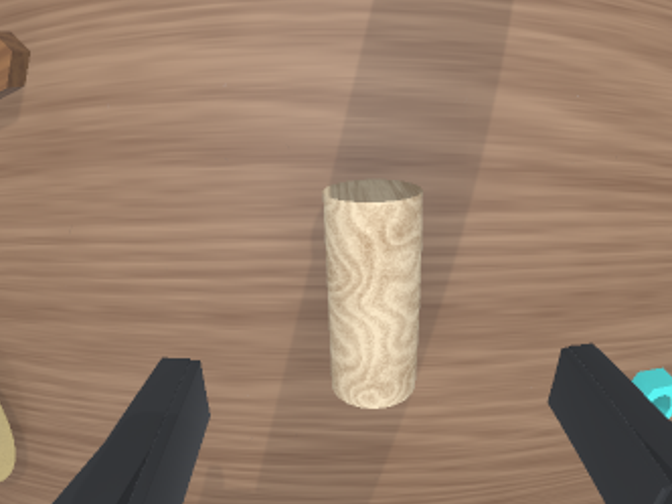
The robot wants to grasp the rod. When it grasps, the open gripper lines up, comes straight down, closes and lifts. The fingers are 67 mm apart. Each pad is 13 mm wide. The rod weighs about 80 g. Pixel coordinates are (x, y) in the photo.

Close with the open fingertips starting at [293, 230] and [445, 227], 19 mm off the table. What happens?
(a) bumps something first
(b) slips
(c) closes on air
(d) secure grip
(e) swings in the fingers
d
